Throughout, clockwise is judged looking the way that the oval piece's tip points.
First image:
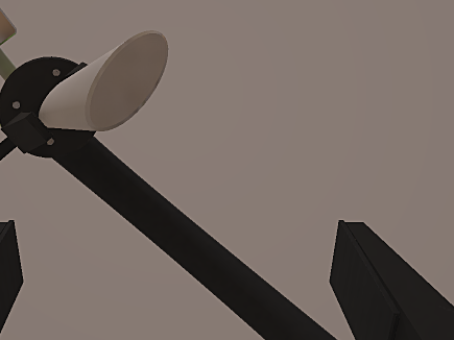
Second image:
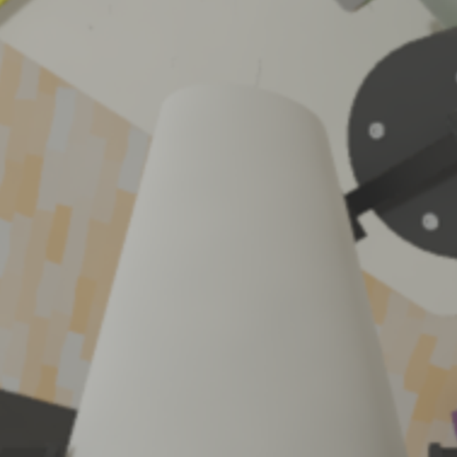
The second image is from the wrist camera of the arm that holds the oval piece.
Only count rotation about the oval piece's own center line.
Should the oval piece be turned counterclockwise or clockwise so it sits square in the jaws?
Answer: counterclockwise

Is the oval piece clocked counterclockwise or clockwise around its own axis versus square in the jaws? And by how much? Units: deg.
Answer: clockwise, 11°
